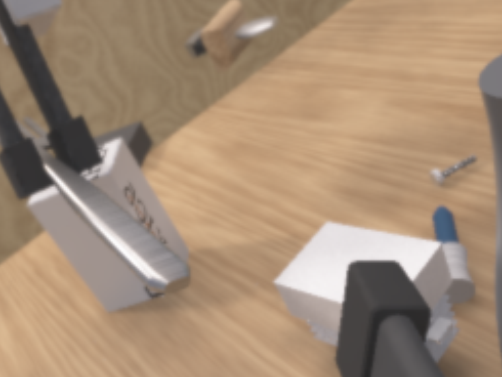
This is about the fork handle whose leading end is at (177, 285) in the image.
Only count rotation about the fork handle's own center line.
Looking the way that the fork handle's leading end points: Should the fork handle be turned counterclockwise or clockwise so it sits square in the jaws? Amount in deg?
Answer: clockwise, 10°
